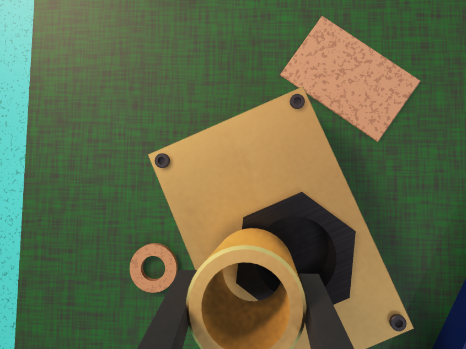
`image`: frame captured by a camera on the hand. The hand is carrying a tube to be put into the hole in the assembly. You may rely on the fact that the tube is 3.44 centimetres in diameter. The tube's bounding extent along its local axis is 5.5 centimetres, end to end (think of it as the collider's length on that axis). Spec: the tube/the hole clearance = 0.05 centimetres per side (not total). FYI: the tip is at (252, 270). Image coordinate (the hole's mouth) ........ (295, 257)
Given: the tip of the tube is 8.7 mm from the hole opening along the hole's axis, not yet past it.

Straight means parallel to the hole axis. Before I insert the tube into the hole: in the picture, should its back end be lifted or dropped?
Dropped
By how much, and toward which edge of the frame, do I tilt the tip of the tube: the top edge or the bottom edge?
3° toward the top edge
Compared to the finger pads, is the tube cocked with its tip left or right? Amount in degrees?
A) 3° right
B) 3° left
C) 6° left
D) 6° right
A
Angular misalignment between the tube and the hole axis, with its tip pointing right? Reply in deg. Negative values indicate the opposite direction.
0
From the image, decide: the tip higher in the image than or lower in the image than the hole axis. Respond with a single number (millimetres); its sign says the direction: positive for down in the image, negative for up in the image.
4
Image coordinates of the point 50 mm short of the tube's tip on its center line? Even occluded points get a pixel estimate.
(246, 303)
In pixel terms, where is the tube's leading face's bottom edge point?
(252, 313)
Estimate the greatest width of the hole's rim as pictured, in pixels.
83 px
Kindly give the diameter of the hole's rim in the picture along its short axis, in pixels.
80 px
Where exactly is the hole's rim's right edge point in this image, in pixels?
(336, 257)
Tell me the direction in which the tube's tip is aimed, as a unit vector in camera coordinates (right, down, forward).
[0.06, 0.13, 0.99]
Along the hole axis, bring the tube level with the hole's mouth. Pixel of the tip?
(253, 265)
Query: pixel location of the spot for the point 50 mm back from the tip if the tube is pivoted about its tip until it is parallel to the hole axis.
(247, 313)
